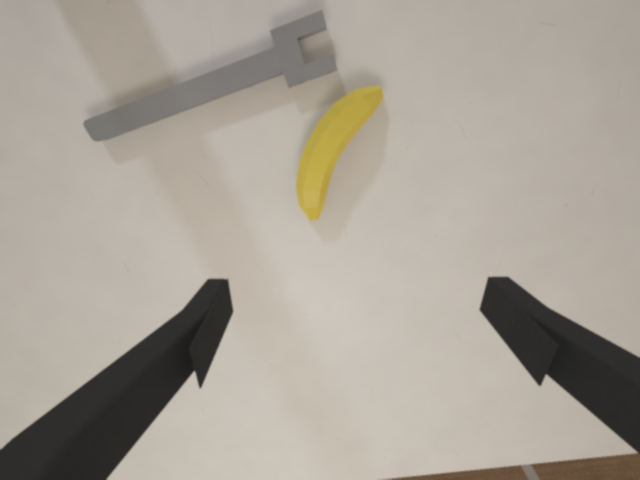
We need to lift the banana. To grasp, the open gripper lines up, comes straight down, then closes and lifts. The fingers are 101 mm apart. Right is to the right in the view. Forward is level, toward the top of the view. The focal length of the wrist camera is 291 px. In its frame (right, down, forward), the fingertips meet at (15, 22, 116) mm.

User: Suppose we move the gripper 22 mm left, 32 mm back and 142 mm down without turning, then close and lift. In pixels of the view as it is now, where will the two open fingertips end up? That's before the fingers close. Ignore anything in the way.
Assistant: (255, 231) and (368, 230)

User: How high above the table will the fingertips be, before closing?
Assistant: 12 mm

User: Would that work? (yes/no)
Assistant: no
